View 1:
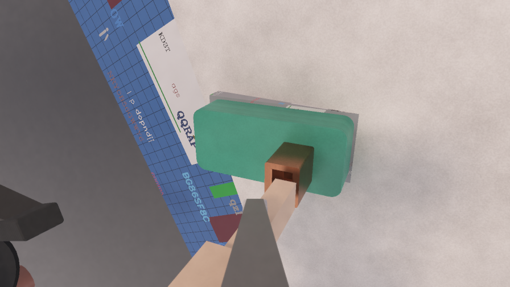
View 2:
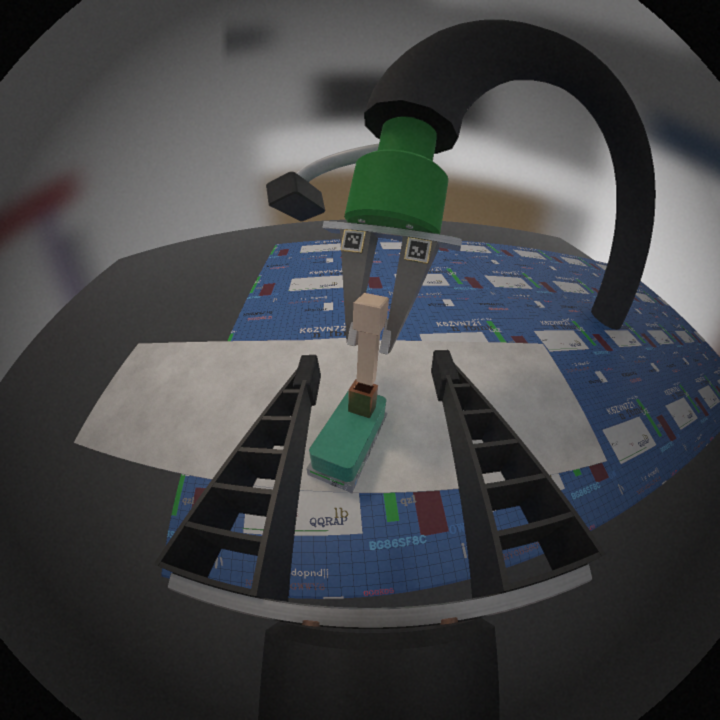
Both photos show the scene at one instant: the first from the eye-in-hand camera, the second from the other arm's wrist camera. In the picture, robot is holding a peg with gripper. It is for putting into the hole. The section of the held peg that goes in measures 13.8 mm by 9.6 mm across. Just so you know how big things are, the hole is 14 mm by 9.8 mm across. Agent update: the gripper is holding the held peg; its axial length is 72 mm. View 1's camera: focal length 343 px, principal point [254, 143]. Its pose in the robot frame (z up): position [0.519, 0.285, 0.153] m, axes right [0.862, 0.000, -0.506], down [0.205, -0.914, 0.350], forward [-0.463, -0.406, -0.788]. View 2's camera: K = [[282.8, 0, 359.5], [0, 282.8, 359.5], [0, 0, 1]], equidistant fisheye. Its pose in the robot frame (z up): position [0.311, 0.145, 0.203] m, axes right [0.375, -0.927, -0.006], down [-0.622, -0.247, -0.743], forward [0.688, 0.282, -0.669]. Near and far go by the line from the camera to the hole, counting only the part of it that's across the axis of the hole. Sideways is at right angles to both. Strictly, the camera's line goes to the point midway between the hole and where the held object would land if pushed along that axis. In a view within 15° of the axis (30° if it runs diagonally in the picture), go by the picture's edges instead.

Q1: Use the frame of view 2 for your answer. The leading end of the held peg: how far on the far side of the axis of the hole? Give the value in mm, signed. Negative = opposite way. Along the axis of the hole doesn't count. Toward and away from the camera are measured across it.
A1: 3.3

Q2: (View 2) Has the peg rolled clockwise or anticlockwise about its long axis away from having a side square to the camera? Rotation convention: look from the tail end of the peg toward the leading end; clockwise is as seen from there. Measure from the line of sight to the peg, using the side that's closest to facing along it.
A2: Clockwise

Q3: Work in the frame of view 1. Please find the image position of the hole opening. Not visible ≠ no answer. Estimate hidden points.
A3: [281, 185]

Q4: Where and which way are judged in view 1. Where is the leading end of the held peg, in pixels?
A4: [285, 194]

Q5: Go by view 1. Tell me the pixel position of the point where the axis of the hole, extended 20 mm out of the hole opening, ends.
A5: [265, 208]

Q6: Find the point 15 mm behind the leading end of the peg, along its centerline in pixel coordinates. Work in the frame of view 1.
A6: [273, 212]

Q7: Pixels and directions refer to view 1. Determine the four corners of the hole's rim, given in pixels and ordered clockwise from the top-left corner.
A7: [271, 169], [292, 174], [290, 200], [271, 195]

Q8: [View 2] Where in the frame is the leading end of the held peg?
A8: [366, 380]

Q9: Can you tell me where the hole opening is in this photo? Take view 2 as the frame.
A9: [363, 387]

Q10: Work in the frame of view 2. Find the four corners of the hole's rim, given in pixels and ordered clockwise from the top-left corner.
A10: [358, 381], [373, 386], [369, 393], [353, 388]

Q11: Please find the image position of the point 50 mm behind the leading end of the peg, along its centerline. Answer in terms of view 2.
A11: [369, 327]

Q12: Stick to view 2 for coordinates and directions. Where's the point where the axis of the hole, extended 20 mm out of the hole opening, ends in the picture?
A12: [364, 368]

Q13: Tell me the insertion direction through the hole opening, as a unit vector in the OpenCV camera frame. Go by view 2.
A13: [-0.04, 0.81, 0.58]

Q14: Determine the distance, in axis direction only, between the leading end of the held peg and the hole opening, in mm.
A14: 5.4 mm

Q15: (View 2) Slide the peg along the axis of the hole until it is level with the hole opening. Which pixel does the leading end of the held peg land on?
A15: [365, 385]

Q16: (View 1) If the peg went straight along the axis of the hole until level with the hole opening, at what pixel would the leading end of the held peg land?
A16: [288, 188]
